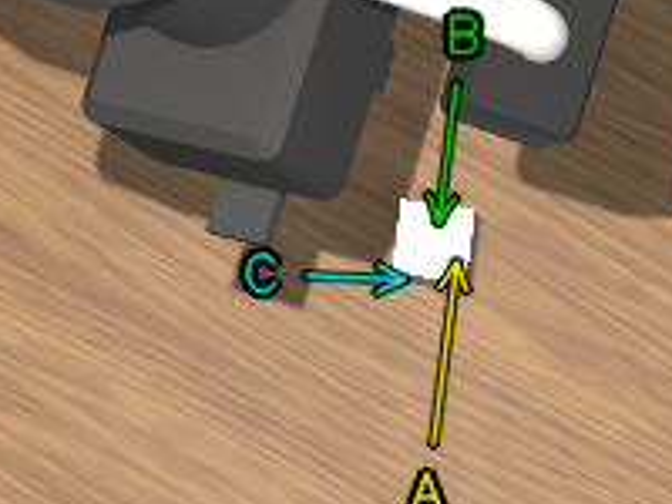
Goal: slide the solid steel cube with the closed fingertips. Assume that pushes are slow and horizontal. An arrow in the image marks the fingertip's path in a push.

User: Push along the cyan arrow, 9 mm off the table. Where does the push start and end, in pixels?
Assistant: From (306, 275) to (404, 279)

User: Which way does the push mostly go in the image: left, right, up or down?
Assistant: right

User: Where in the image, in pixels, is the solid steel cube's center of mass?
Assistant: (434, 246)

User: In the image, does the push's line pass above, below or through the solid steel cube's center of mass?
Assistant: Below it

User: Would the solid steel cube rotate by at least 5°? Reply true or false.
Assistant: true
